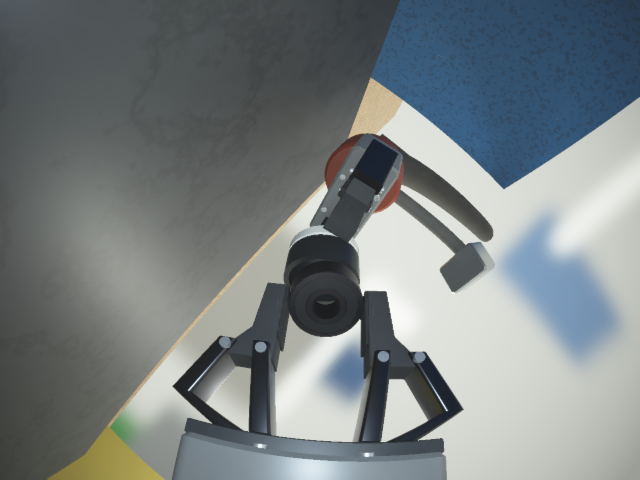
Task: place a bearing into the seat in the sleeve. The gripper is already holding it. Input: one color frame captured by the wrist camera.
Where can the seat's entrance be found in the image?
(321, 282)
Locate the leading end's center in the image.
(325, 292)
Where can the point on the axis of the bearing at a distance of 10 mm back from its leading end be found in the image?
(326, 302)
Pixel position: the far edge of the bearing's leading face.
(323, 322)
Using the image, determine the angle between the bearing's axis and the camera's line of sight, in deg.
26
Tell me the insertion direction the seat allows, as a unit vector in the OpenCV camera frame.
[0.08, -0.66, 0.74]
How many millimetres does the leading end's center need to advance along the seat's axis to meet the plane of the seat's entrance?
9.8 mm
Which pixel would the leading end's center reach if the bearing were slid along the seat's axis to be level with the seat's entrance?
(326, 278)
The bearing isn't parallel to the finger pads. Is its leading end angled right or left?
Left
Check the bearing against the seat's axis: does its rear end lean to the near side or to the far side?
Near side
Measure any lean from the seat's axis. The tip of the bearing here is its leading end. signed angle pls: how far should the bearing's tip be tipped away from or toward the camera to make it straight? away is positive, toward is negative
-26°
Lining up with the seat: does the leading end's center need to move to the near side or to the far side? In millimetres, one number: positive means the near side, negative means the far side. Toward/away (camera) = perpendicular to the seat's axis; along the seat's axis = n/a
-3.7
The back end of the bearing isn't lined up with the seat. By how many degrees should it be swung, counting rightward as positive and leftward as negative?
-3°
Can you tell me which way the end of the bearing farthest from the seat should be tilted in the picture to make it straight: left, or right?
Left
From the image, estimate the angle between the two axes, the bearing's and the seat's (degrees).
27
